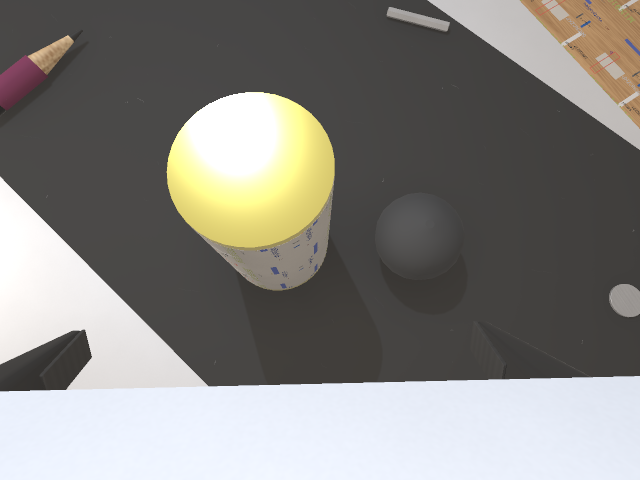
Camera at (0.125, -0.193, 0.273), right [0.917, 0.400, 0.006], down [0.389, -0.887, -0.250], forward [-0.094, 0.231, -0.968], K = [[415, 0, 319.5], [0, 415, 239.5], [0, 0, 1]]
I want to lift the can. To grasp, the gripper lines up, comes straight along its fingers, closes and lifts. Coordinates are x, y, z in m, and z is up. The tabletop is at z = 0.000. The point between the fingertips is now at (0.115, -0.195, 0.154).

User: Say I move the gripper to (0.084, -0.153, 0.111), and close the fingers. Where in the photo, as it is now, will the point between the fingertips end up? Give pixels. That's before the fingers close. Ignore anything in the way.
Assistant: (265, 213)

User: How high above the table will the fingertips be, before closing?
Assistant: 0.111 m

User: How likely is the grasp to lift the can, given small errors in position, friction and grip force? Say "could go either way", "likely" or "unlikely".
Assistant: could go either way

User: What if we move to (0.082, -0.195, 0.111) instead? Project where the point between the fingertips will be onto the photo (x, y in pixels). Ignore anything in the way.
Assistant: (213, 306)

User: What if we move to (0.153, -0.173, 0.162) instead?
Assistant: (447, 318)

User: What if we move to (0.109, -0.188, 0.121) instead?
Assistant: (282, 315)

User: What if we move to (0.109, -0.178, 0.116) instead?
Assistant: (294, 291)

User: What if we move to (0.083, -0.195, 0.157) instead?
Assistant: (177, 292)

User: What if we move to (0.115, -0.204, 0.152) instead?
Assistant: (268, 369)

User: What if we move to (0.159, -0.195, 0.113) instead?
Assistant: (400, 390)
